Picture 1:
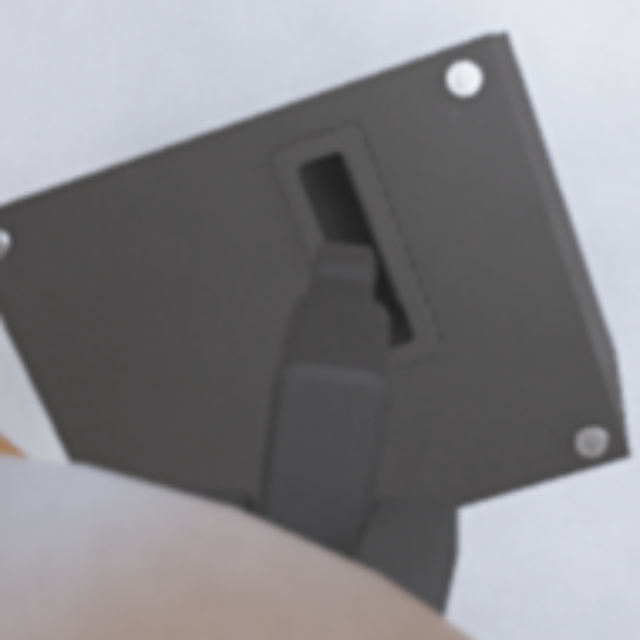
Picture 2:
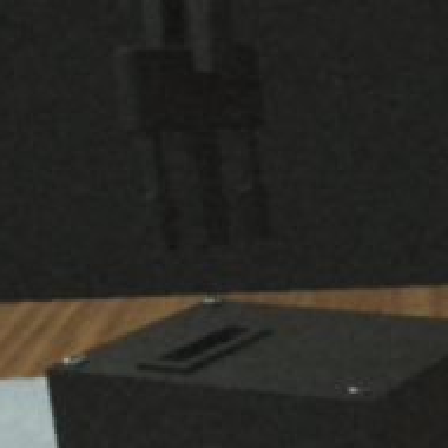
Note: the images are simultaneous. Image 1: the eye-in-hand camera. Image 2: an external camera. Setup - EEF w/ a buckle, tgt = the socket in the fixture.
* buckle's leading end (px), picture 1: (333, 343)
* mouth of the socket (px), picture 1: (357, 255)
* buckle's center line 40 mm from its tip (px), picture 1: (315, 493)
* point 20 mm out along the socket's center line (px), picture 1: (327, 286)
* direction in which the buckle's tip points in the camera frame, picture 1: [-0.15, -0.32, 0.94]
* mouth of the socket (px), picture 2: (206, 343)
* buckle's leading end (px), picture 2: (214, 245)
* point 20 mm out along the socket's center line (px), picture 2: (197, 268)
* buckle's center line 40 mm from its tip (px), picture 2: (190, 86)
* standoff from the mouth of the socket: 24 mm
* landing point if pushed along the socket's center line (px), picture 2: (224, 336)
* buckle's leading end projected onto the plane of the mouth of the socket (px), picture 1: (367, 296)
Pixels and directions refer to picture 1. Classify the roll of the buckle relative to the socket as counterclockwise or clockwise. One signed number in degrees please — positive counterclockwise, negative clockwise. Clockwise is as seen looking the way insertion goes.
-29.7
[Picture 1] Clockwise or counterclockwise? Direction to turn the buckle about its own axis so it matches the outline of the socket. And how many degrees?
counterclockwise, 29.7 deg
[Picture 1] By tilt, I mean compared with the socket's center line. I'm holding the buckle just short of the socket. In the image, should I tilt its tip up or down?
Down
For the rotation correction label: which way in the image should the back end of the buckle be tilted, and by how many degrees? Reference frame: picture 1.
Left, 10.5°
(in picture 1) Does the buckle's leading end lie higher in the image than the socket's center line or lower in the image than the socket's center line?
lower
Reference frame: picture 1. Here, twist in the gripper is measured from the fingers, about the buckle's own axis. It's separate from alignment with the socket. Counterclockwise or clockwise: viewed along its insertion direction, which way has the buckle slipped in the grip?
It has slipped clockwise in the grip.
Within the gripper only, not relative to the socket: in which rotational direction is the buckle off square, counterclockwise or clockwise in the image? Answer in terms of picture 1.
Clockwise
